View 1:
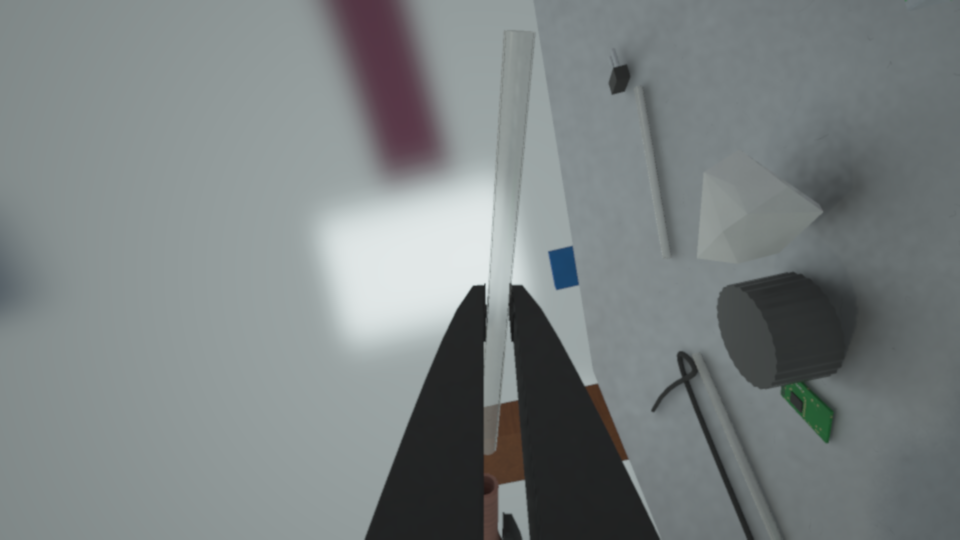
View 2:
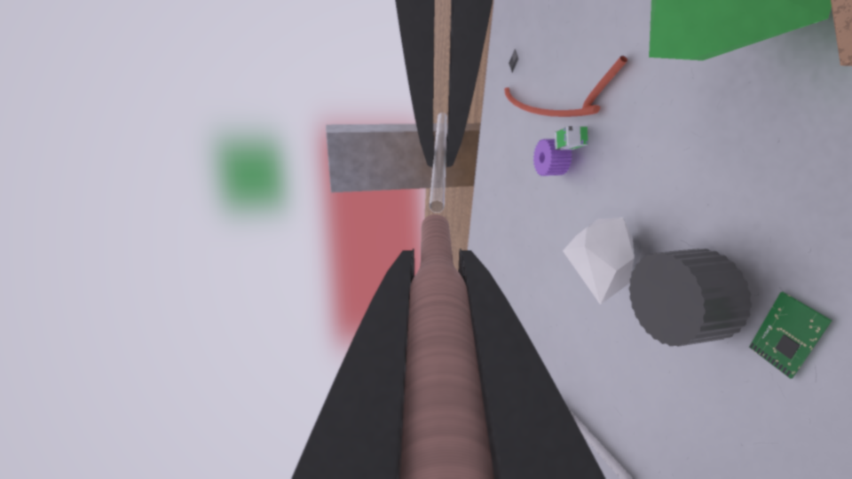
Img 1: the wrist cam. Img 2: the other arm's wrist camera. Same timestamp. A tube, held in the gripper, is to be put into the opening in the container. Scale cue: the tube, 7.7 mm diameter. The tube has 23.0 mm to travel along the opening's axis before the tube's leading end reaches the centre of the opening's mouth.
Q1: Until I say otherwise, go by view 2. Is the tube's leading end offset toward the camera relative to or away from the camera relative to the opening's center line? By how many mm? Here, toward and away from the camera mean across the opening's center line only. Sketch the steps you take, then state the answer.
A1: View 2: tip at (436, 206), opening at (435, 226)
View 1: tip at (487, 446), opening at (484, 485)
Let g be the gap along the axis, d the offset away from view 2's camera, and s the offset to the right in view 2
s ≈ 1.2 mm
In view 2 it looks 10.1 mm out along the axis: 0.48 g - 0.88 d + 0.01 s = 10.1
In view 1 it looks 14.4 mm out along the axis: 0.59 g + 0.8 d - 0.05 s = 14.4
Solving: g = 23.0 mm, d = 1.1 mm
=> away, 1.1 mm
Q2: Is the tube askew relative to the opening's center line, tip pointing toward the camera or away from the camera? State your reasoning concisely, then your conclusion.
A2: Tip at (436, 206)
50 mm back along its center line: (439, 166)
If it were straight, that would be at (434, 171)
The difference has a component of 4.2 px toward the camera
At about 1.55 px/mm, that's 4.2 / 1.55 = 2.7 mm
Its tail end leans asin(2.7 / 50) = 3° that way, so its tip points away from the camera
=> away
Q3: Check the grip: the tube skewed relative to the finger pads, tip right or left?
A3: left
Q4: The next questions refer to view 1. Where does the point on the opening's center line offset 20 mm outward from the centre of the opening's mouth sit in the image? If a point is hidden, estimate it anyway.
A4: (484, 453)
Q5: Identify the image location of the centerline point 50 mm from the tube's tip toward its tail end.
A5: (494, 356)
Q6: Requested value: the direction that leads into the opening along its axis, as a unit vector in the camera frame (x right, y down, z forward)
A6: [0.01, 0.89, 0.47]
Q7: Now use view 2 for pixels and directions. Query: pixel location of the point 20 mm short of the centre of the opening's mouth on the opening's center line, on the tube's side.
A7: (434, 207)
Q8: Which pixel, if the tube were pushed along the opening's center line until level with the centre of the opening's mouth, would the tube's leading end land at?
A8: (438, 228)
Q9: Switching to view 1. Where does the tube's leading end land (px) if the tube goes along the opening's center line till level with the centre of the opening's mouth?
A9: (487, 483)
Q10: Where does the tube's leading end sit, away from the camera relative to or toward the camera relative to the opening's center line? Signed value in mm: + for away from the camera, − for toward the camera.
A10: 1.0
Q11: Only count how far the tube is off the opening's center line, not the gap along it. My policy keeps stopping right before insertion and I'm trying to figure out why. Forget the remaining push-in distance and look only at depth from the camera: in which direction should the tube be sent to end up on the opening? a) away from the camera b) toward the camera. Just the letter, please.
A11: b
